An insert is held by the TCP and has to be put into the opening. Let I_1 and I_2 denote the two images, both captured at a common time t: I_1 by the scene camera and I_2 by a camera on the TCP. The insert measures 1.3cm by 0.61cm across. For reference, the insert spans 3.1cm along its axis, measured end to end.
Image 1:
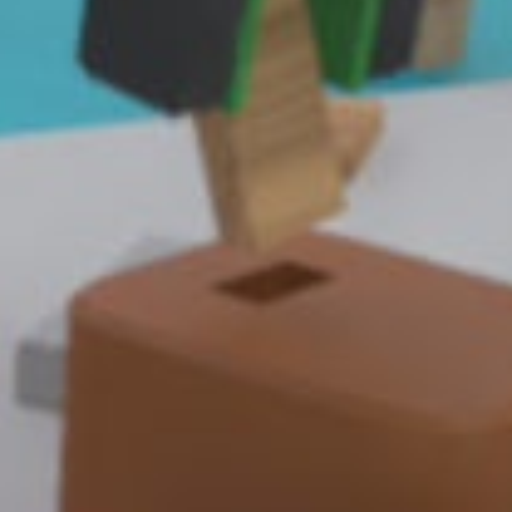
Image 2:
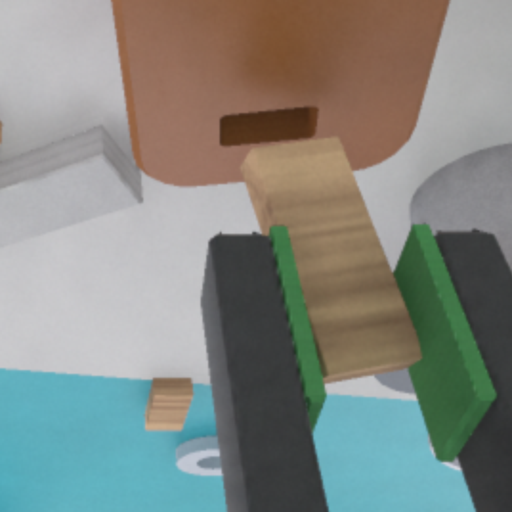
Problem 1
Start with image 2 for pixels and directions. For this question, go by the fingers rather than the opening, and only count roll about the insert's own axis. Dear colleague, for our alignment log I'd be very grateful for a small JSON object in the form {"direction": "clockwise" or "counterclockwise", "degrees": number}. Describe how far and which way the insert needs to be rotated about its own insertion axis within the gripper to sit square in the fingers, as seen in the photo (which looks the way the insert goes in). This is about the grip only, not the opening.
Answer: {"direction": "counterclockwise", "degrees": 7}
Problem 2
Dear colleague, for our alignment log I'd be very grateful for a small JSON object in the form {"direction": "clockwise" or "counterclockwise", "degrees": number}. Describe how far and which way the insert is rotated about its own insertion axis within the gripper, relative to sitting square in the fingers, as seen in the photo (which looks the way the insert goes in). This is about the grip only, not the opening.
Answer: {"direction": "clockwise", "degrees": 7}
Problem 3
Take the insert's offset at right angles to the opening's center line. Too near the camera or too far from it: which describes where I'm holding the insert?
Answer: Too near the camera.
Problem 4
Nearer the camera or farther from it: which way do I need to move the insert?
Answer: Farther from it.
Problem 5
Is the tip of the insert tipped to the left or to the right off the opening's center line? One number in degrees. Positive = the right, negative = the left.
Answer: -7
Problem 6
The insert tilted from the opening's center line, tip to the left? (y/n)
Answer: Yes
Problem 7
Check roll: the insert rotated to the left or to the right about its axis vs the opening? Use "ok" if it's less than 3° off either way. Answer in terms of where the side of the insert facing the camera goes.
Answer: Right
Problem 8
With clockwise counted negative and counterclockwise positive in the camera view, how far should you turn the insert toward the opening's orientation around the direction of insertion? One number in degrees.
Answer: +13°
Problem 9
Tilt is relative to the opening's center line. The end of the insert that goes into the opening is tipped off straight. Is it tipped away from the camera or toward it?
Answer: toward
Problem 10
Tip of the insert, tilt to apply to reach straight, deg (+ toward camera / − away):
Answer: -15°
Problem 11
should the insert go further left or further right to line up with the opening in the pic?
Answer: further left
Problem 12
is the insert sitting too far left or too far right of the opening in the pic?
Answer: too far right
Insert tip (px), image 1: [284, 227]
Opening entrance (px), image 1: [273, 282]
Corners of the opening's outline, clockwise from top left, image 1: [204, 288], [285, 259], [341, 276], [260, 305]
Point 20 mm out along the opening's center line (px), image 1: [288, 97]
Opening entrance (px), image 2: [268, 126]
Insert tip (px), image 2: [288, 152]
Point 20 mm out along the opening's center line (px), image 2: [292, 241]
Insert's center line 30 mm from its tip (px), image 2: [365, 364]
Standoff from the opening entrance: 6.8 mm
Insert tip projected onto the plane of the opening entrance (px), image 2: [280, 116]
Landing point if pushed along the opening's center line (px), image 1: [279, 290]
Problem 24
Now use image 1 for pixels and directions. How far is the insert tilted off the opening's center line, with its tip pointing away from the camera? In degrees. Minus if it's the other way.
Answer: 0
